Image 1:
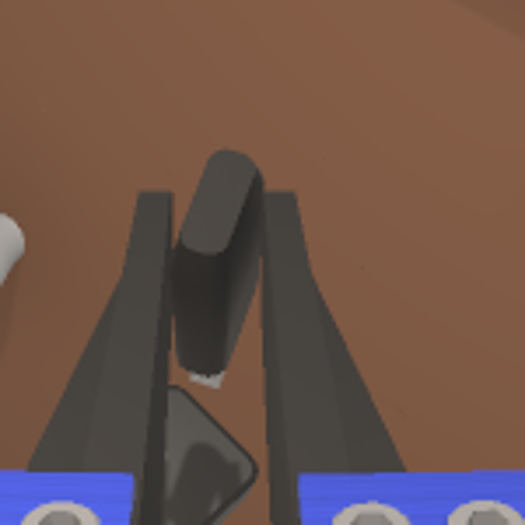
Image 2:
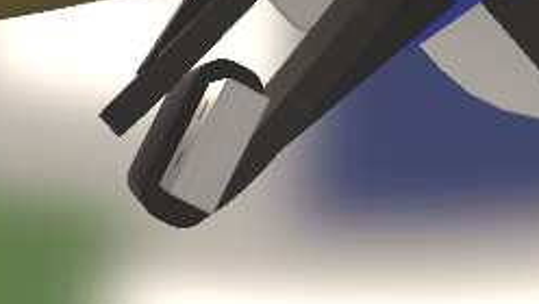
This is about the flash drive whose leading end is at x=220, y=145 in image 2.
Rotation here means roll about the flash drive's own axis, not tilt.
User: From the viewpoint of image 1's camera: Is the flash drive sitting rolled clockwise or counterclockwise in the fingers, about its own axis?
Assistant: clockwise

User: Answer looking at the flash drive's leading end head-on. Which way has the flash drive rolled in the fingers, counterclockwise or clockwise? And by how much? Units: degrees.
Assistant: 19° counterclockwise

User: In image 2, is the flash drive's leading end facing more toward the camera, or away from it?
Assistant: toward

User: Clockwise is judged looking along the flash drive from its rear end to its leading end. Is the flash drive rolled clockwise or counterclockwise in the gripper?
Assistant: clockwise
